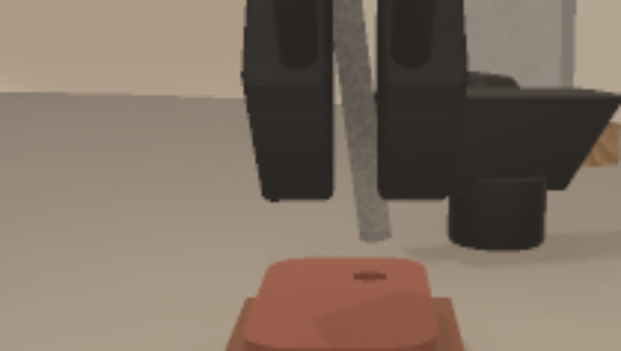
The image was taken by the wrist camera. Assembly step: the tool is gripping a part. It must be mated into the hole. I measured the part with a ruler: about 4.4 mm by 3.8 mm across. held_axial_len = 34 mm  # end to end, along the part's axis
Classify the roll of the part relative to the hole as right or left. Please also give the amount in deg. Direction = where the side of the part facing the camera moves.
Can't tell exactly from this view: somewhere between 24° left and 14° right. I'd look again from closer, or from another side.
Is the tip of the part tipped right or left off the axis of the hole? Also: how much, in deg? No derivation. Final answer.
right, 7°
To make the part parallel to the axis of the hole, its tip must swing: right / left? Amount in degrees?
left, 7°
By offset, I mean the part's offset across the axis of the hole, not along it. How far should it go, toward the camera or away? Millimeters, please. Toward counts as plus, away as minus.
-6.9 mm
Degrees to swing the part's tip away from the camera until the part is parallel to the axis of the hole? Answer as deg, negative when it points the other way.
-3
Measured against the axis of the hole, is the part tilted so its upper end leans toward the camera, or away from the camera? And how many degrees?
toward, 3°
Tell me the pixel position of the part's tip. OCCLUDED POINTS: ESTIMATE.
[376, 237]
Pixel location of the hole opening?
[369, 276]
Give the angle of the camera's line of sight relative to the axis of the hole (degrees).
75°
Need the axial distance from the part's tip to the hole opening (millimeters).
6.8 mm
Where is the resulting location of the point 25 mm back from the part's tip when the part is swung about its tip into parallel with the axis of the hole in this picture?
[375, 31]
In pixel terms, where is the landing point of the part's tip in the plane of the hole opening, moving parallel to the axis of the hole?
[376, 290]
